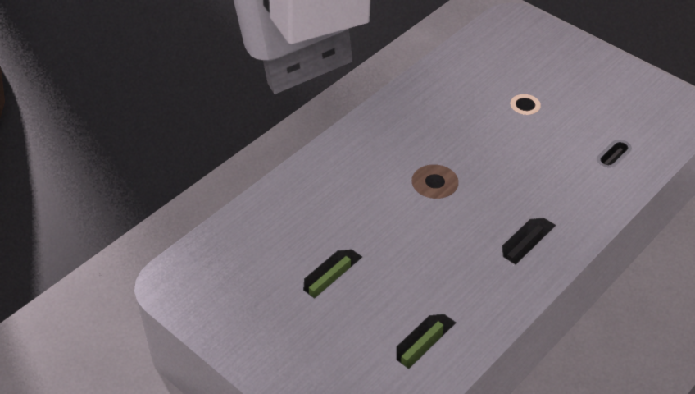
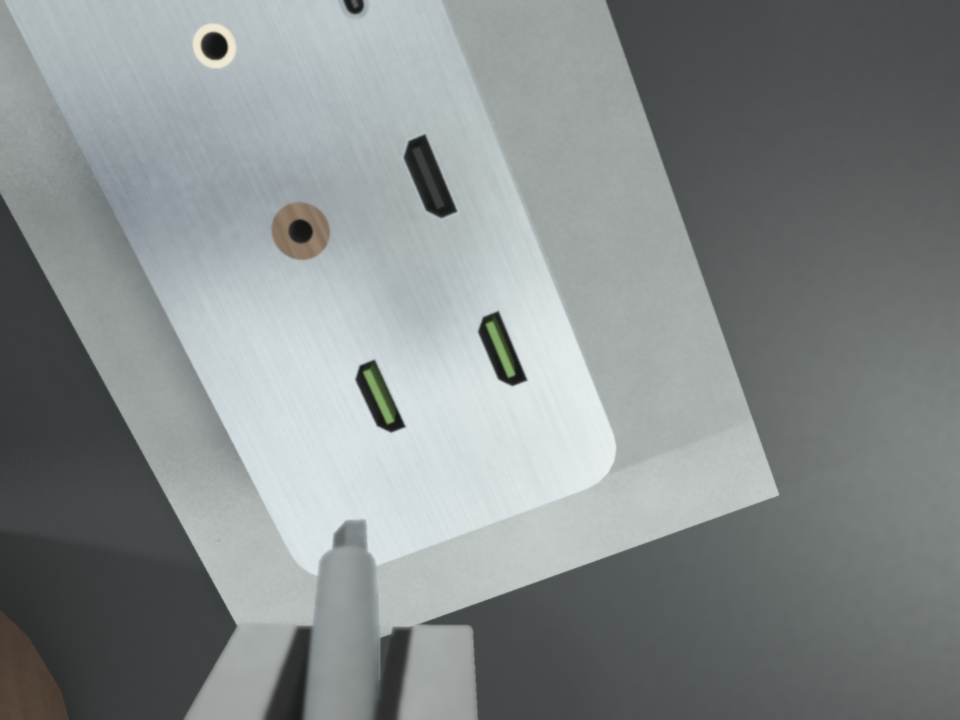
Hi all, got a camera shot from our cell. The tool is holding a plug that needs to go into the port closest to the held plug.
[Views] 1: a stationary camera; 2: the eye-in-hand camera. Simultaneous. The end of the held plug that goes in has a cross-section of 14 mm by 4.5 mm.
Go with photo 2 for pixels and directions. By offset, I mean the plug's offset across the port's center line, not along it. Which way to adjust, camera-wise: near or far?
Near.
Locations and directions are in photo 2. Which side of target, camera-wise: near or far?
Far.
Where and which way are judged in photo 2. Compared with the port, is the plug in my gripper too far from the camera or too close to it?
It's too far from the camera.
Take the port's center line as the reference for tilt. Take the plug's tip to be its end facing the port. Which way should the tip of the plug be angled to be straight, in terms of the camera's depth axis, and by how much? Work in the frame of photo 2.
Away from the camera, 5.9°
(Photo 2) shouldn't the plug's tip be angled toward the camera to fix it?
no
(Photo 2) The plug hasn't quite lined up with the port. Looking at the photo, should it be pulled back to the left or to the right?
It should be pulled back to the left.
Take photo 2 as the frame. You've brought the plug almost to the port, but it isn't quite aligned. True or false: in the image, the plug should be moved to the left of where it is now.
True
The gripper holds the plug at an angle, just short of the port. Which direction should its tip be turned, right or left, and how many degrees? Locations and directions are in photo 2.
Right, 6.2 degrees
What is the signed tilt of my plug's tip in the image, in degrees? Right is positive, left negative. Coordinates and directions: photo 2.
-6.2°
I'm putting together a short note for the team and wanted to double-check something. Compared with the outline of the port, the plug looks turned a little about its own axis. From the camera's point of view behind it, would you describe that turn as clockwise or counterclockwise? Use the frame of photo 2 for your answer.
Clockwise
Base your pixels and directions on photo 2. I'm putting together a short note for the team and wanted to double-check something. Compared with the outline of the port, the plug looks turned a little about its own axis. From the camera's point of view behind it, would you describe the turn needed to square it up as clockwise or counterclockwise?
Counterclockwise
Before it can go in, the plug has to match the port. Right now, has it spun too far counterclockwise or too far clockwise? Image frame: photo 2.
clockwise
